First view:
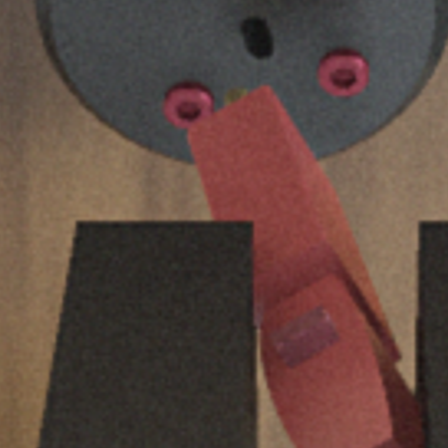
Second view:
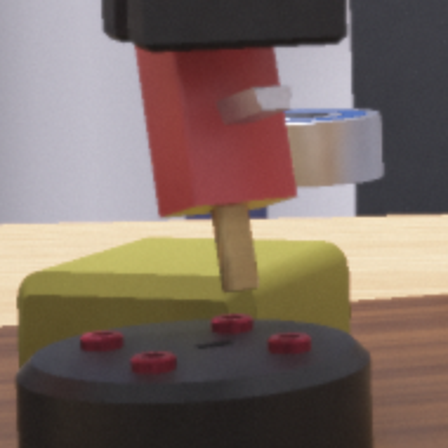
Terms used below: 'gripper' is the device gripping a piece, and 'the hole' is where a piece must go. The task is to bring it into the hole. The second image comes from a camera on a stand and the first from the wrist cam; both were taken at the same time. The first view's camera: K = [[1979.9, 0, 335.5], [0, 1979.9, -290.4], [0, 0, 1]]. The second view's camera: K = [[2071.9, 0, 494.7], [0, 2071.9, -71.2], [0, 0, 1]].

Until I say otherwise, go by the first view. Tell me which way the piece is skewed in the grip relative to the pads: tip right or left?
Left

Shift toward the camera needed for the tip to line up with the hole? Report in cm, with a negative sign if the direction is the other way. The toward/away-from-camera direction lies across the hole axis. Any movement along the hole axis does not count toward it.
0.28

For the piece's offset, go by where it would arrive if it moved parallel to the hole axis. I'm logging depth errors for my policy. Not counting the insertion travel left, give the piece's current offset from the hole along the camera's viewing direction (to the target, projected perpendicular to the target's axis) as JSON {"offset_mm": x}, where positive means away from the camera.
{"offset_mm": 2.8}

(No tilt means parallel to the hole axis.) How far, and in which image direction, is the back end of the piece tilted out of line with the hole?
13° to the right

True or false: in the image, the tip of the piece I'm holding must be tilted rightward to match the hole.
True

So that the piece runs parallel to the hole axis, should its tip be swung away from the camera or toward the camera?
Toward

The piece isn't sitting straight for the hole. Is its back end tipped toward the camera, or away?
Toward

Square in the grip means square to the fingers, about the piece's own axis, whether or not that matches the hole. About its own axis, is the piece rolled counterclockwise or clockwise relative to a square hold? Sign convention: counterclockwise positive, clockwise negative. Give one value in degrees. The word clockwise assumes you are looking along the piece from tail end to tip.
26
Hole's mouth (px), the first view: [257, 39]
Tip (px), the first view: [242, 105]
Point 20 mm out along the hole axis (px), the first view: [247, 197]
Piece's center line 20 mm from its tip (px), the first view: [294, 252]
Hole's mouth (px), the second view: [215, 344]
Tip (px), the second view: [241, 290]
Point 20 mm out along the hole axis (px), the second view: [209, 149]
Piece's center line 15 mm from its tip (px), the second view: [219, 145]
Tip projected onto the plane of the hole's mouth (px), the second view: [243, 344]
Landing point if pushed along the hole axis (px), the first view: [244, 65]
